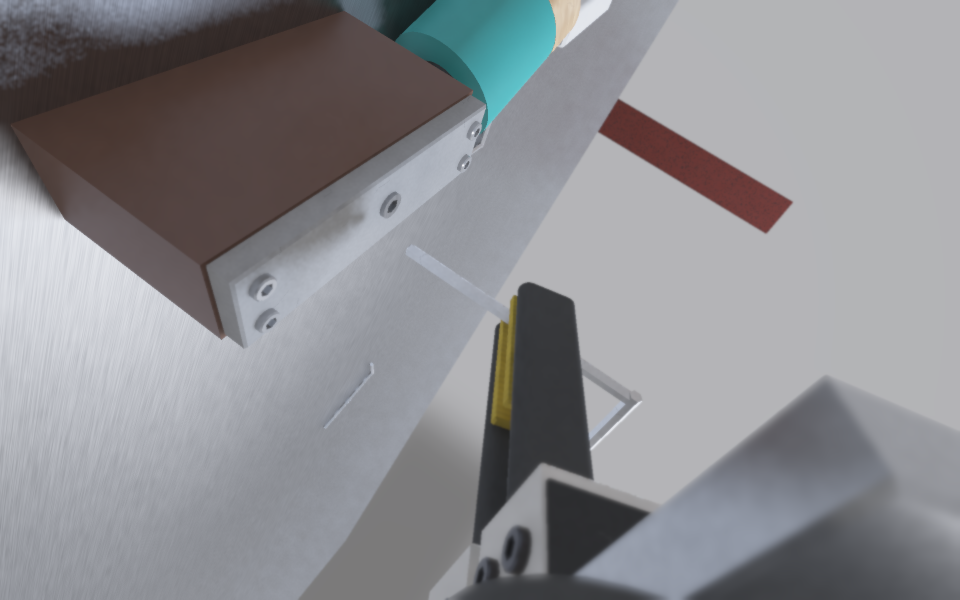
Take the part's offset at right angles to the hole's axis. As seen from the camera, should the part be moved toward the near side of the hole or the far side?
far
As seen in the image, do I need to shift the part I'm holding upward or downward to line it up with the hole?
upward
